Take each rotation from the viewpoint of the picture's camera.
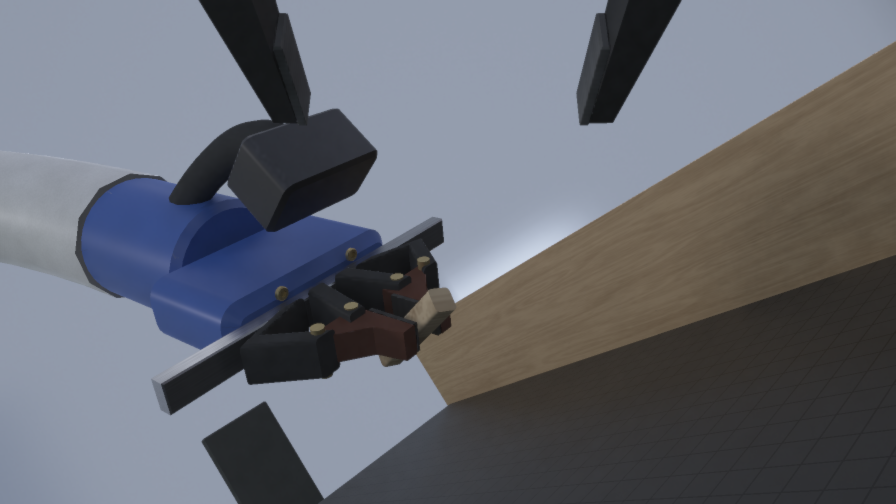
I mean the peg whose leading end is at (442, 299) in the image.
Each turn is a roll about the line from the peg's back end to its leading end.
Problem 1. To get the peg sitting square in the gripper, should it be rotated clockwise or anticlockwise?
anticlockwise
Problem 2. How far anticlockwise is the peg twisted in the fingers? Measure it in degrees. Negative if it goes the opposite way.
-23
